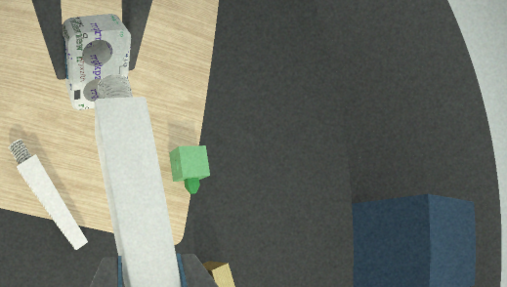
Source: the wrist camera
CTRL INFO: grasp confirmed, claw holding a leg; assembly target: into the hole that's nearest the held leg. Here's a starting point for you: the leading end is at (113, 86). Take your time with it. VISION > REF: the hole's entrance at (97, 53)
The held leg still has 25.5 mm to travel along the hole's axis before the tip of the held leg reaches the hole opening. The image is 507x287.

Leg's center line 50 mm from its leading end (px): (128, 163)
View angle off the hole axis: 32°
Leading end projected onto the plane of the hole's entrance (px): (101, 60)
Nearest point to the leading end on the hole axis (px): (109, 78)
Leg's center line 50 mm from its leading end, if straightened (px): (147, 159)
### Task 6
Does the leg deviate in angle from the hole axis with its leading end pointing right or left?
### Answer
Right
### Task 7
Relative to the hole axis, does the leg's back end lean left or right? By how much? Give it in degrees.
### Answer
Left, 8°
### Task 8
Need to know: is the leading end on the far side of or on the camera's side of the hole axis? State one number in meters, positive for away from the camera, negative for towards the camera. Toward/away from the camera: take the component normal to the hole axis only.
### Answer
0.0052
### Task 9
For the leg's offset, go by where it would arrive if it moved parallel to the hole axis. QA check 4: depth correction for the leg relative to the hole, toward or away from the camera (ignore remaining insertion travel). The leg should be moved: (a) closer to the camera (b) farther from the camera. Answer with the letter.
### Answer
a
